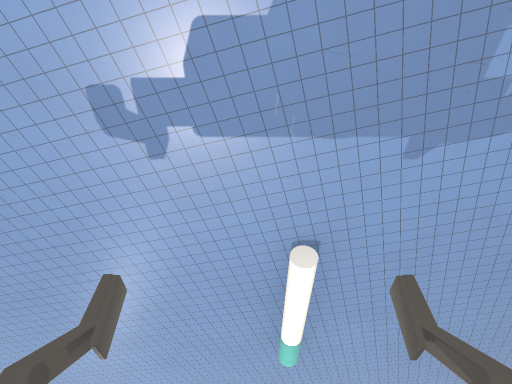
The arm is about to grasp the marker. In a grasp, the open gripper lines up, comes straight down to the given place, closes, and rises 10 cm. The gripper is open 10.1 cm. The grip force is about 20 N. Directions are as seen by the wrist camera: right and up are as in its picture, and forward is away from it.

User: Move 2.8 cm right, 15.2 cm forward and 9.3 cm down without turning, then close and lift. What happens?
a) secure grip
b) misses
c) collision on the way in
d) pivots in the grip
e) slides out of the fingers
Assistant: a
